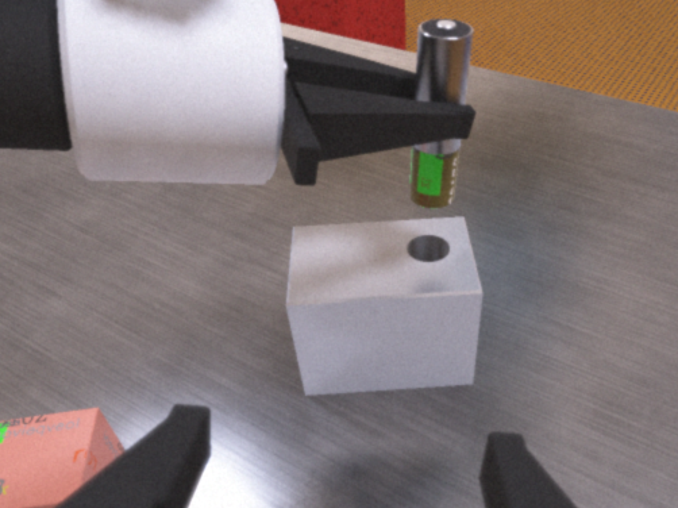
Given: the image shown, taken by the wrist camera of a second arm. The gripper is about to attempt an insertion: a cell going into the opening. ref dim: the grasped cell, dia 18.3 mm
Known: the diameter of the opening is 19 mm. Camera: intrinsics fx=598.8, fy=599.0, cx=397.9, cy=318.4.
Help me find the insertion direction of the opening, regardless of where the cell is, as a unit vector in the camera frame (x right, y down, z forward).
[0.02, 0.70, 0.71]
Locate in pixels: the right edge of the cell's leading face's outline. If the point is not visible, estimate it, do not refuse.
(454, 197)
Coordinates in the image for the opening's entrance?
(428, 248)
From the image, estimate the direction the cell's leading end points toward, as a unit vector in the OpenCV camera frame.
[-0.03, 0.71, 0.70]
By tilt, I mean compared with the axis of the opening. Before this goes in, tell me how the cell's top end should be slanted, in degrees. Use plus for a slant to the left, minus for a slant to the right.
+3°
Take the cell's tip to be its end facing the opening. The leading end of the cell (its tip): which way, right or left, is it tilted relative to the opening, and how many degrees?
Left, 3°
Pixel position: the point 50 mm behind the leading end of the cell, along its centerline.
(442, 73)
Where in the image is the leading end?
(431, 196)
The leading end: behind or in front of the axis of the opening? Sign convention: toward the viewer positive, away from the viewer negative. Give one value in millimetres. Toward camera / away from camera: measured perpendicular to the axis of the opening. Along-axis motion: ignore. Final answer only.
0.6
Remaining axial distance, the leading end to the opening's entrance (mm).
27.3 mm
